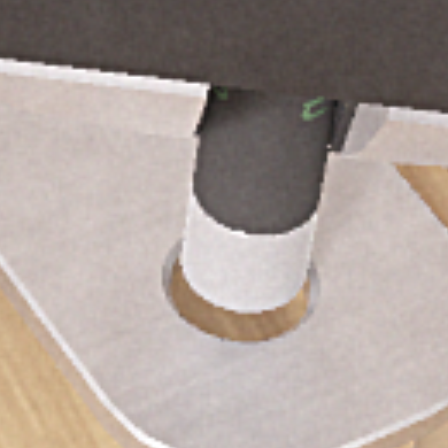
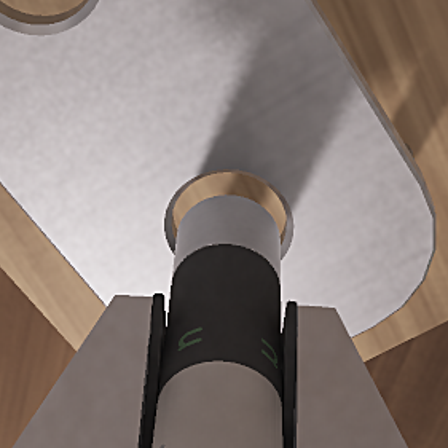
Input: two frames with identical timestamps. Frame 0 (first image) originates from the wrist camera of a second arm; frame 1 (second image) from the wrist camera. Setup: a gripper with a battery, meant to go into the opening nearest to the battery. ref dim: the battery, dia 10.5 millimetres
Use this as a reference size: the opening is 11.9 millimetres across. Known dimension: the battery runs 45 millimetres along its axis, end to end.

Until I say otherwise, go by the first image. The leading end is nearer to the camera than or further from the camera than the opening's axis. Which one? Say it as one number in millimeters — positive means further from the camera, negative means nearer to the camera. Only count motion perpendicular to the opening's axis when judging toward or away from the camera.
0
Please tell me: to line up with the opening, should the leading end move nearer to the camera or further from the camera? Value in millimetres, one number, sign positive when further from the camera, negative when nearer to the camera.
0
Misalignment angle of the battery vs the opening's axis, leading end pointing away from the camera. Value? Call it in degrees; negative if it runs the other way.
0.0
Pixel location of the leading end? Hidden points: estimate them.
[243, 267]
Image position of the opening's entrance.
[241, 281]
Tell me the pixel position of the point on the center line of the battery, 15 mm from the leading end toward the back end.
[263, 143]
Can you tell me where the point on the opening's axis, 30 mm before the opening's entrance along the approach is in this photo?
[281, 27]
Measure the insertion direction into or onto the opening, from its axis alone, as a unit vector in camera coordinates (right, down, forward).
[-0.09, 0.72, 0.69]
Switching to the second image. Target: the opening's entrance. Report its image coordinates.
[229, 227]
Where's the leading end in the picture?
[228, 238]
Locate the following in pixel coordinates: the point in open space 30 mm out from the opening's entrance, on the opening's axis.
[219, 410]
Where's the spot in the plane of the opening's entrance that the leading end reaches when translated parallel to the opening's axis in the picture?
[229, 229]
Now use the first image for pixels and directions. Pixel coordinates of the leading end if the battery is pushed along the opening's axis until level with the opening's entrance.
[241, 282]
